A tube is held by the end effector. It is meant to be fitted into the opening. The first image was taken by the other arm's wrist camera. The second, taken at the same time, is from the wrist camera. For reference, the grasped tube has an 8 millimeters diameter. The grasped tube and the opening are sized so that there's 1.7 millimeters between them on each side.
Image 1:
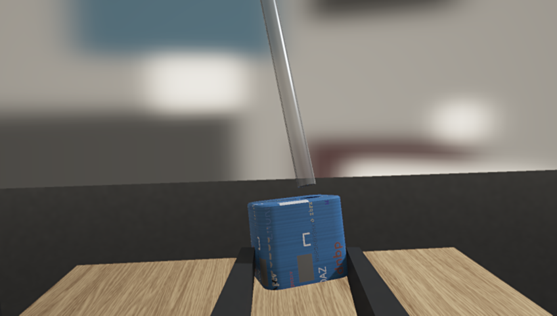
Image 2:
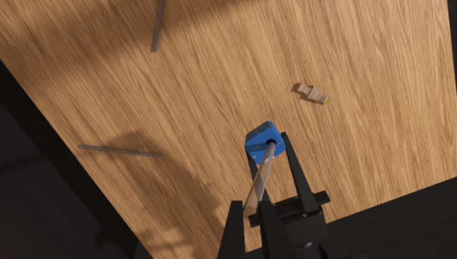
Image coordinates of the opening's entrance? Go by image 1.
[307, 197]

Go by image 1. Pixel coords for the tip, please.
[306, 185]

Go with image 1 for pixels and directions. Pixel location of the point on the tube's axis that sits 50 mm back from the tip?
[285, 80]

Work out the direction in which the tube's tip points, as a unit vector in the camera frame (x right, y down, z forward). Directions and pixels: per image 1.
[0.19, 0.96, -0.19]

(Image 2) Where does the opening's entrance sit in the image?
[271, 143]

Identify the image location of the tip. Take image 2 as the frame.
[271, 146]

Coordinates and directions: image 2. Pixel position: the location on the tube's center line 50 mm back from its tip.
[267, 158]

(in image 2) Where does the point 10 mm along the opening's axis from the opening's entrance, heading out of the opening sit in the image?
[271, 146]

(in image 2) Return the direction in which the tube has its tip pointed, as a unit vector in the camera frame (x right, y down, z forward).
[0.22, -0.16, 0.96]

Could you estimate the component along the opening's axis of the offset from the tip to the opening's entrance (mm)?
5.4 mm

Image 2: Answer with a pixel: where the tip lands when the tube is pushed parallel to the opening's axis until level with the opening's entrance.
[271, 144]

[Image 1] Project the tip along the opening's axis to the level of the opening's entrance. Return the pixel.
[308, 197]

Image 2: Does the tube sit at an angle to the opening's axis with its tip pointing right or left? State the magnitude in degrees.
right, 6°

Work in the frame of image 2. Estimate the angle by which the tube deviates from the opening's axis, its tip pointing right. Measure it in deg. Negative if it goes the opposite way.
6

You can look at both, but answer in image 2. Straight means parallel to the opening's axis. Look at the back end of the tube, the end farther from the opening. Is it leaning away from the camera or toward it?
Toward it

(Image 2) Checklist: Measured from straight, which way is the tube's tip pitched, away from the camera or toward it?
The tip is pitched 7° away from the camera.
